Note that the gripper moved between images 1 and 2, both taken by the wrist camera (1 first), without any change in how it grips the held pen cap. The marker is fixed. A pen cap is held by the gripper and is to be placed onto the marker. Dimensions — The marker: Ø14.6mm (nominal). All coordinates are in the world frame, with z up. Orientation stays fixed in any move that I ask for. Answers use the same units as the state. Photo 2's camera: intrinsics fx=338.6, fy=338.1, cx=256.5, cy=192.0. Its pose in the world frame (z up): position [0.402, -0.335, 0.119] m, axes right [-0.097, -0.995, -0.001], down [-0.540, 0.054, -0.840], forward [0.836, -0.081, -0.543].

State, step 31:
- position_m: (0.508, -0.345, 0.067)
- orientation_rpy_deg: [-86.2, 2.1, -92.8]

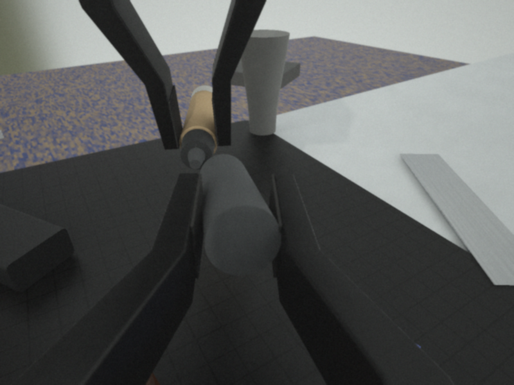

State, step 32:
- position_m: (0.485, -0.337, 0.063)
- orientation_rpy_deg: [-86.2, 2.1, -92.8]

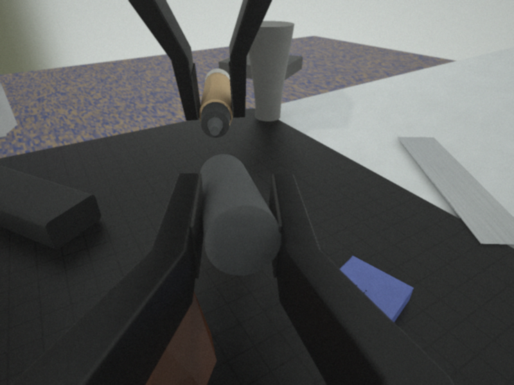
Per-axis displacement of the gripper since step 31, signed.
(-0.023, 0.008, -0.004)

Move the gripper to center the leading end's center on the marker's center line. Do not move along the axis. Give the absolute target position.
(0.485, -0.333, 0.069)
